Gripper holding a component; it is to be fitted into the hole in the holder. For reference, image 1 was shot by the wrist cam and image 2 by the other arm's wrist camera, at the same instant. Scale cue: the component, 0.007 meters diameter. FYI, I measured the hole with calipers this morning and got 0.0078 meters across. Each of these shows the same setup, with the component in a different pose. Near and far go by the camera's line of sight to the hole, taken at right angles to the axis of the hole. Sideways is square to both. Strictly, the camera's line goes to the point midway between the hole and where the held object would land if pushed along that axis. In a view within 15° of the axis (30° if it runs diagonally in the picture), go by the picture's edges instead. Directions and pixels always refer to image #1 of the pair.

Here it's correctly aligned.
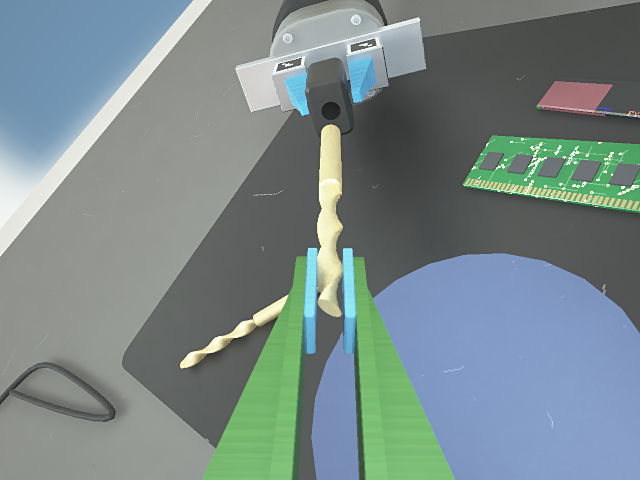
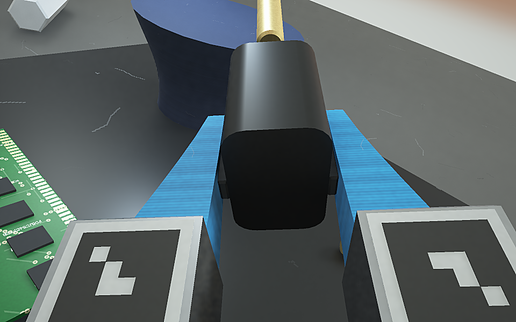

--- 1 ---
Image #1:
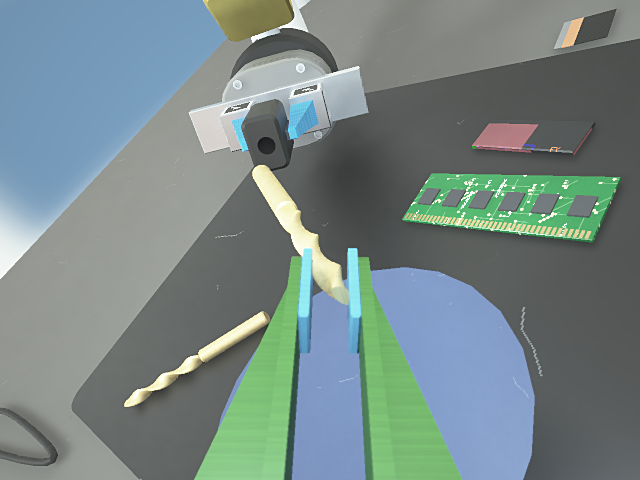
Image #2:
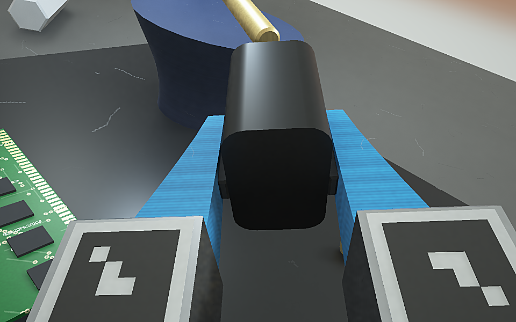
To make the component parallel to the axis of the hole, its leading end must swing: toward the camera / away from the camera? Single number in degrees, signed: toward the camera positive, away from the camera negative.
+11
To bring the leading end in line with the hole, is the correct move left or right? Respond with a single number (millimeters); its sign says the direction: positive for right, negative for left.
-1.6
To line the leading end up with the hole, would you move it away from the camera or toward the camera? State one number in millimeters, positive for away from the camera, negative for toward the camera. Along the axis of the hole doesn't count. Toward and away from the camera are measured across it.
-1.4

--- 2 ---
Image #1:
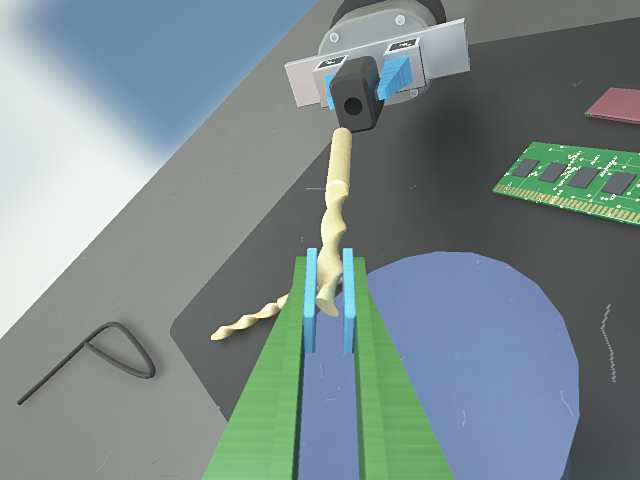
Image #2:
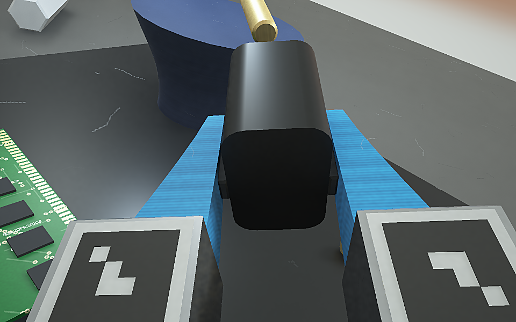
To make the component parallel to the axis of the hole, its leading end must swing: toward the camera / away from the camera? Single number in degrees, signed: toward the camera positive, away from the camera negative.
+5
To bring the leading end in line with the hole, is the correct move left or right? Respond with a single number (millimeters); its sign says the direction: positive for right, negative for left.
-1.5

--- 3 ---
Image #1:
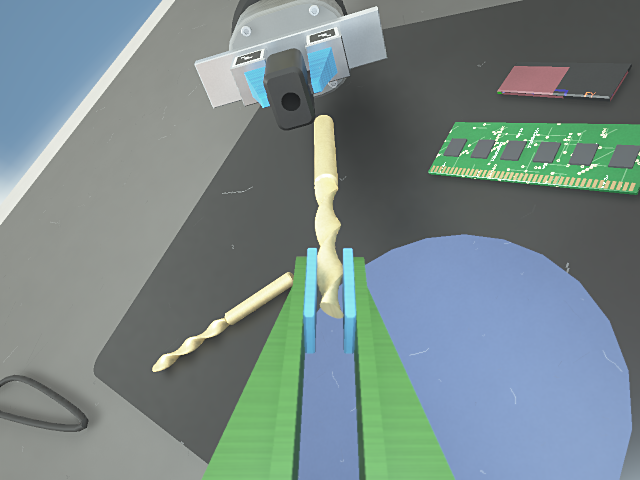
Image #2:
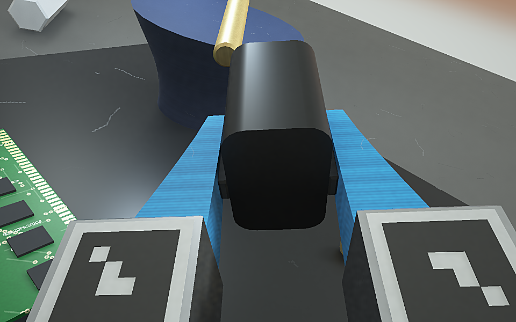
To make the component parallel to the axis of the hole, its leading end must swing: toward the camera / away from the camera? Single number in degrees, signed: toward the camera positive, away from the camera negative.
-3
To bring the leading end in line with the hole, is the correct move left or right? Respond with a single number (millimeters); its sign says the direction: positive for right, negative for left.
-12.1
